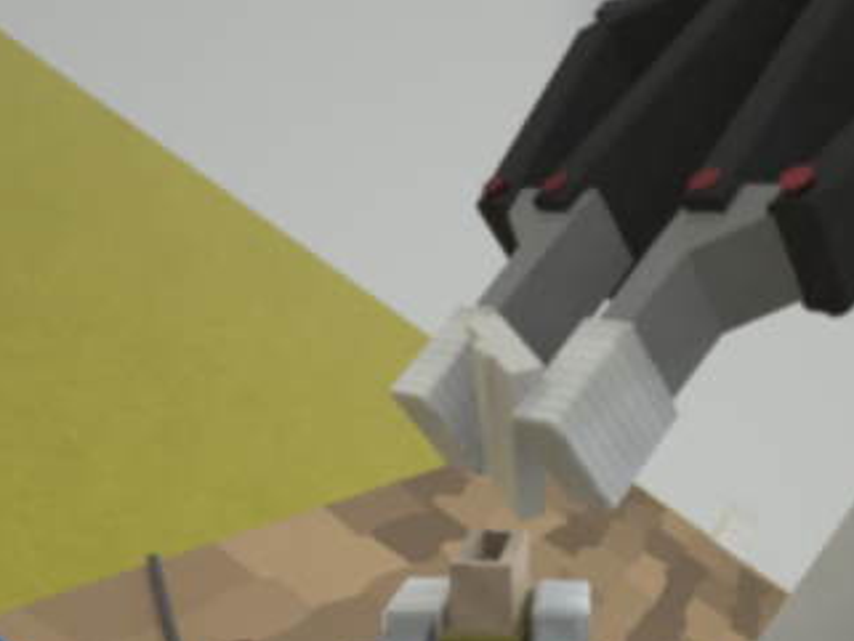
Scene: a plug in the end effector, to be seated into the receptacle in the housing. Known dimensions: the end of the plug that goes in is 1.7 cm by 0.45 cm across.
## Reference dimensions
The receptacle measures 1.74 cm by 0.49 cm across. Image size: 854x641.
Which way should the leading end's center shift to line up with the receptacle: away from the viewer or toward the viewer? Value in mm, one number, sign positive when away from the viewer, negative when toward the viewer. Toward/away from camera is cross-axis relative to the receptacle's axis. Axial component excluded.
0
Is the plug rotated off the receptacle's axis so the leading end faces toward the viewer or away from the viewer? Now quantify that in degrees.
away, 21 degrees
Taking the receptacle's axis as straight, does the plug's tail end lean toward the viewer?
yes
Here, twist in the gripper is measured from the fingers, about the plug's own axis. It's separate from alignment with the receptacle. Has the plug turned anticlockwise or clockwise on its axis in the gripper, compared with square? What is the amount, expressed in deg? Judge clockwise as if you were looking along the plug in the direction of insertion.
clockwise, 25 degrees
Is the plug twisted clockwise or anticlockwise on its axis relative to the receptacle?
anticlockwise
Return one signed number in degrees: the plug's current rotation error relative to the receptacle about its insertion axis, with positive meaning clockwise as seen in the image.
-25
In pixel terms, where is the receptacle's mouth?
x=490, y=545
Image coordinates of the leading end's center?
x=513, y=489
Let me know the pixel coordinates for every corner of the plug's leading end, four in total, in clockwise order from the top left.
x=482, y=466, x=508, y=460, x=547, y=515, x=518, y=522
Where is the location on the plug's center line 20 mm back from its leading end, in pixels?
x=505, y=370
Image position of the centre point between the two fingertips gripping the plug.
x=496, y=450
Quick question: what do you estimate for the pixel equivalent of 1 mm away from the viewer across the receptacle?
1.7
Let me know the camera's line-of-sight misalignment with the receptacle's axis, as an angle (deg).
75 degrees
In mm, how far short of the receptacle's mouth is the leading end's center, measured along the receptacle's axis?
9 mm
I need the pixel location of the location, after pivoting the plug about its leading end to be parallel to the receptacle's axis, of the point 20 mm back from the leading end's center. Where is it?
x=512, y=357
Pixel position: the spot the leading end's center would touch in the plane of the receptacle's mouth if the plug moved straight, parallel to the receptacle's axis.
x=513, y=544
